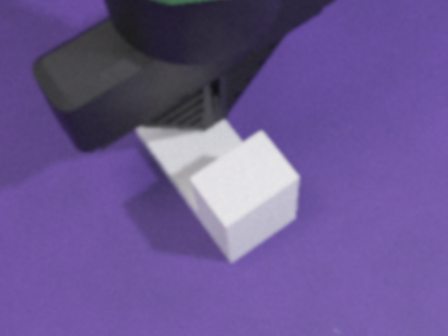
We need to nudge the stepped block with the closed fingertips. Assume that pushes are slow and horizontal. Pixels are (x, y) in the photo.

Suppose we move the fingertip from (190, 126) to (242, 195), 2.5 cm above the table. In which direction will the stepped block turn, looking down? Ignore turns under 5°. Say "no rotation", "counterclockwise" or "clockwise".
no rotation
